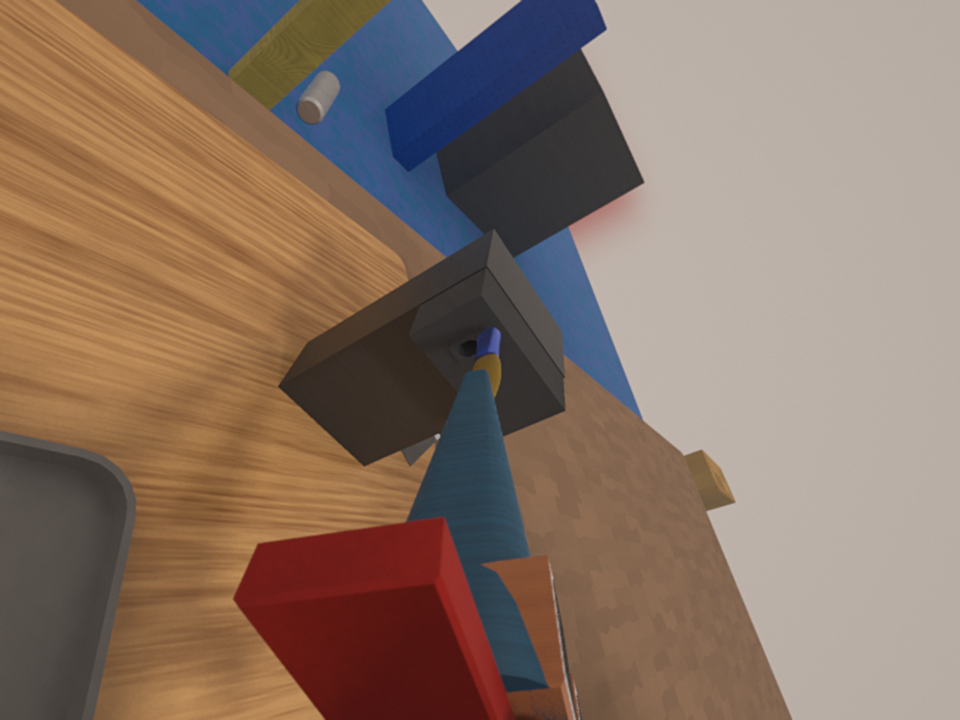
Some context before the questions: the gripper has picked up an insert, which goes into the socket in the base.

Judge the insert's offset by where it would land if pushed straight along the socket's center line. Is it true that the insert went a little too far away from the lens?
No

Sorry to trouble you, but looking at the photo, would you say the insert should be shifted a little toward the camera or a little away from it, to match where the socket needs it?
away

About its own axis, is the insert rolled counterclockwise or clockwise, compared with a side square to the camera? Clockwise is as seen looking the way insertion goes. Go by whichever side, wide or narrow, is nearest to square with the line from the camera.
Counterclockwise

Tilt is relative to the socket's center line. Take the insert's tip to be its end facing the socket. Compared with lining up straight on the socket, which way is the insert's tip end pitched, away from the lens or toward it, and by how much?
Toward the lens, 2°

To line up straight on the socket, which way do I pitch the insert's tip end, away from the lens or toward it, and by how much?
Away from the lens, 2°

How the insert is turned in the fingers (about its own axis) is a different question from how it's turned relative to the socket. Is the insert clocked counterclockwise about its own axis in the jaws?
Yes

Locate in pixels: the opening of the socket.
[468, 349]

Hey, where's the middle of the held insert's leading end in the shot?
[489, 332]

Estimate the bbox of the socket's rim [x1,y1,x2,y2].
[457, 340, 480, 357]

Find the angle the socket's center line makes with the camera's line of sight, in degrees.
35 degrees

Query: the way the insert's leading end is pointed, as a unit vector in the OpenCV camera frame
[0.08, -0.61, 0.79]

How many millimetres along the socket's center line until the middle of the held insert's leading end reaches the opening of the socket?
1.7 mm

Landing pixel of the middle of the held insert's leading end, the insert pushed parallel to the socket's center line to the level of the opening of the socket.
[490, 329]

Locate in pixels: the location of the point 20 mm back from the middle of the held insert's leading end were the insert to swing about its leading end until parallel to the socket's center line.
[484, 366]

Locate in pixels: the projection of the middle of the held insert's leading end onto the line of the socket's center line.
[468, 351]

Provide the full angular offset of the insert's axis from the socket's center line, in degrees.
2 degrees
